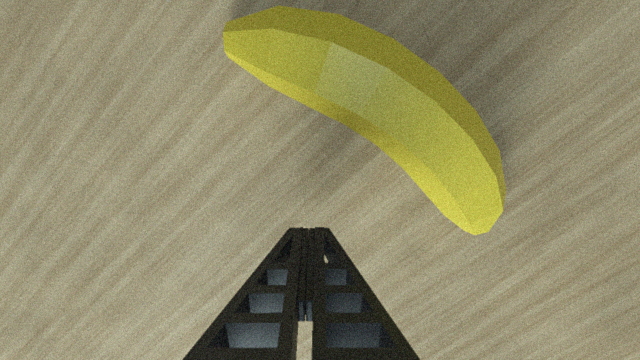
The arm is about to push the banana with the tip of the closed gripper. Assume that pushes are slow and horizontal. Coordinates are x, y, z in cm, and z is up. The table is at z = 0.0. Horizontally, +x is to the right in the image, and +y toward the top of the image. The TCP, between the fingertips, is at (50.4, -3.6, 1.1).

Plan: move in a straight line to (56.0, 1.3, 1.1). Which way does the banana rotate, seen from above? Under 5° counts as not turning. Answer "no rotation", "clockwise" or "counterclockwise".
counterclockwise

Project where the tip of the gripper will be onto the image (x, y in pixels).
(485, 107)

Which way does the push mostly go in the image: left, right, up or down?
right

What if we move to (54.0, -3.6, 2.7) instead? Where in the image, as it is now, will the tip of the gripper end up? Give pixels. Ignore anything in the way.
(415, 263)
